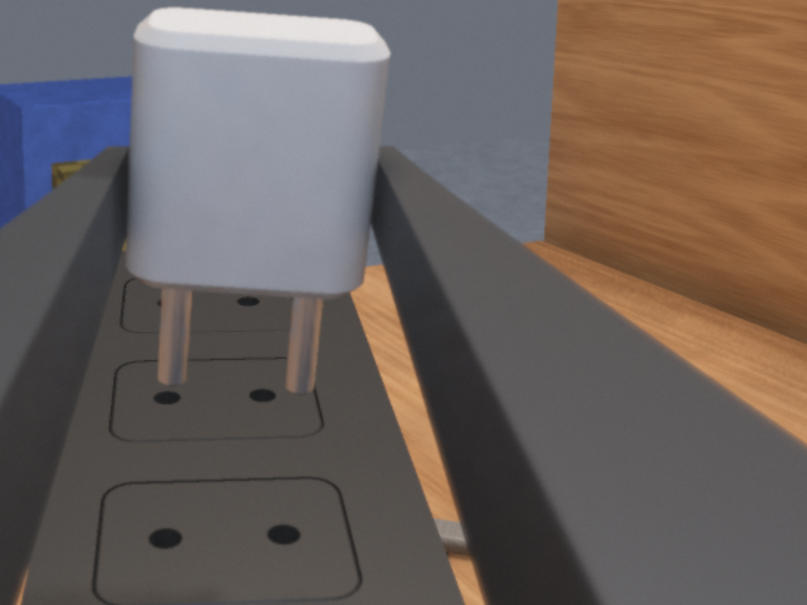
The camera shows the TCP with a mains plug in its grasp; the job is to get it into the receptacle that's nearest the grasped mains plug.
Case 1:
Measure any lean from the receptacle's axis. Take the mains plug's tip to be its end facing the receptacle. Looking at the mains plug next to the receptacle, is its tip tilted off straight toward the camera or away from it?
Its tip is tilted off away from the camera.

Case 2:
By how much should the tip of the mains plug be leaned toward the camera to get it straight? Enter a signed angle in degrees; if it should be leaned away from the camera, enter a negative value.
3°

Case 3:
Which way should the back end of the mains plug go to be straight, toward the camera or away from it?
Away from the camera, by 3°.

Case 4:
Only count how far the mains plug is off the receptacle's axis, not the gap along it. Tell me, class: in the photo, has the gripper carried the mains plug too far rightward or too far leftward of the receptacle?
It has carried it too far rightward.

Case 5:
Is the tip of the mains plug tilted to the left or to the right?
The tip is tilted to the left.

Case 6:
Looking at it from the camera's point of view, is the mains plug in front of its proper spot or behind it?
front

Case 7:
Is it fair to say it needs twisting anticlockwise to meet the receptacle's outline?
Yes

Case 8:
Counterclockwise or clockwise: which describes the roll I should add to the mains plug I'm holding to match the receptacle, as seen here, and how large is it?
Counterclockwise, 4°.

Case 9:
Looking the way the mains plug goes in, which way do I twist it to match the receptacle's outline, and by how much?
Counterclockwise, 4°
